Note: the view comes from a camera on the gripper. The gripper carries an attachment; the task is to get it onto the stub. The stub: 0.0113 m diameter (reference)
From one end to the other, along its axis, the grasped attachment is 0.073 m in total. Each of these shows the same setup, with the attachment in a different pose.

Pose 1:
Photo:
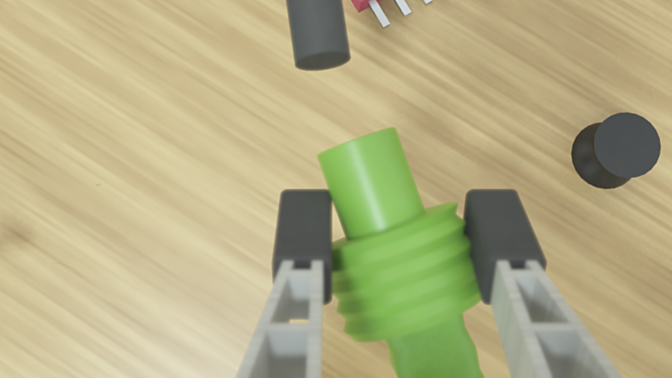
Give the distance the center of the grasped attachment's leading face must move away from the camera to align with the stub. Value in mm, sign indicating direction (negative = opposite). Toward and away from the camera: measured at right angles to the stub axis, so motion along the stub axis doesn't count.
3.5

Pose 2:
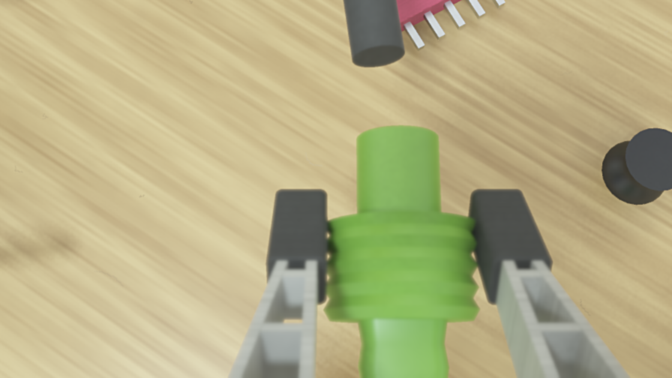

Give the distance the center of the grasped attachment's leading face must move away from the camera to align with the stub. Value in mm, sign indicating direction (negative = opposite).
6.5

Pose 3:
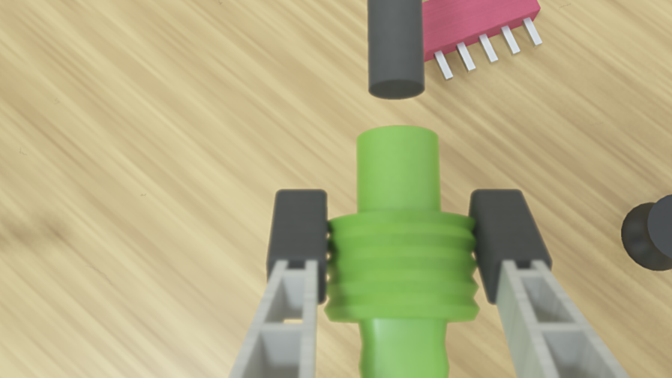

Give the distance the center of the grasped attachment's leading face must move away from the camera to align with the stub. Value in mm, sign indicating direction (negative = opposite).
0.2

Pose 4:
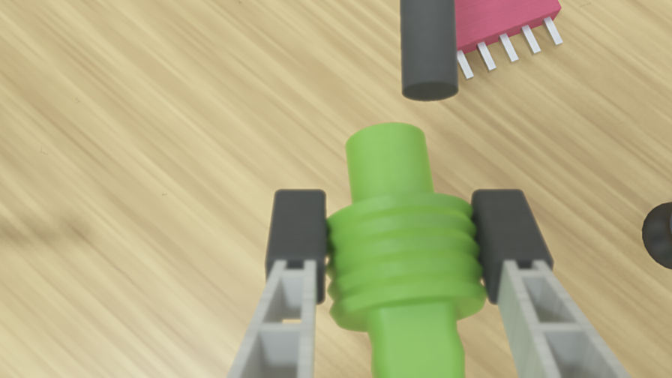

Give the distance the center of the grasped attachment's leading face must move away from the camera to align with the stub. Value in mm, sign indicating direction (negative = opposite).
-1.1

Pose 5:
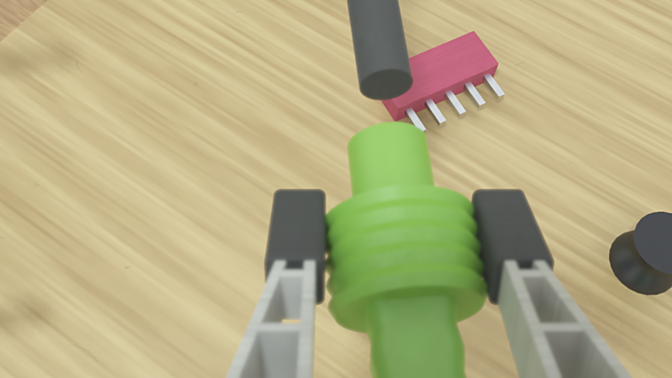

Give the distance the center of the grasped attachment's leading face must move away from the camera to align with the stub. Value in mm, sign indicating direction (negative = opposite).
-0.6

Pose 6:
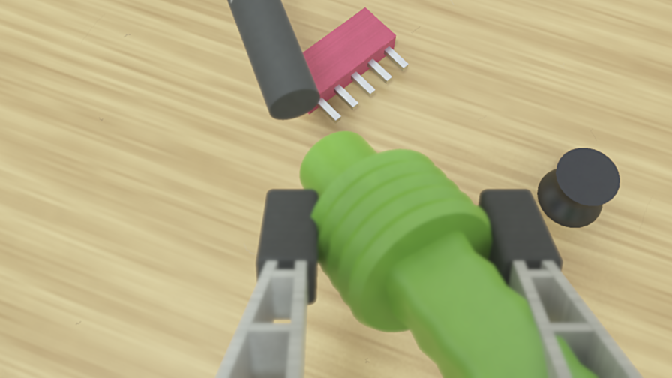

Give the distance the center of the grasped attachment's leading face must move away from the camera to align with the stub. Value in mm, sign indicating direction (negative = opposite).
-3.3

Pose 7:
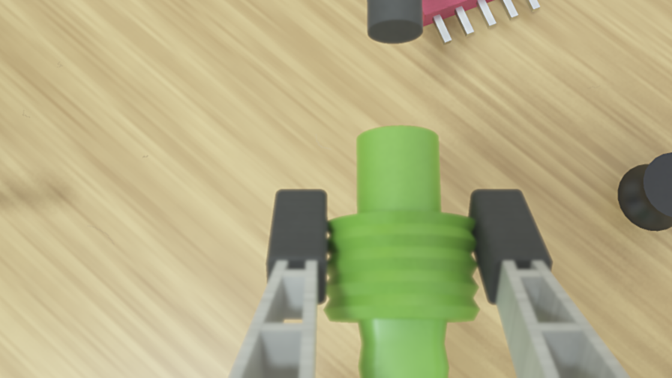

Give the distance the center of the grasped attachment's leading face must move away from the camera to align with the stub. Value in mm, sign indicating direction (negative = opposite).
0.0

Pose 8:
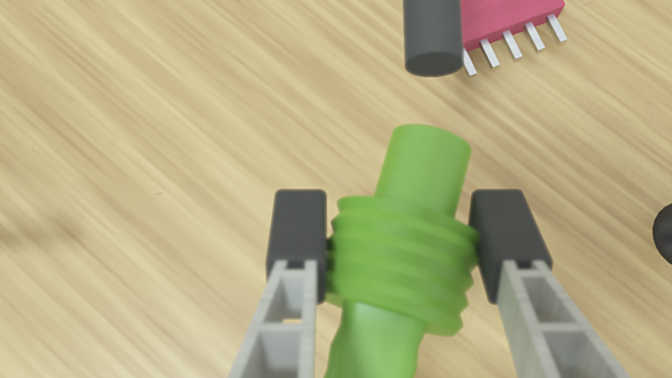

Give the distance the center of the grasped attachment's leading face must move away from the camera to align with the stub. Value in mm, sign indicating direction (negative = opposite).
-7.1
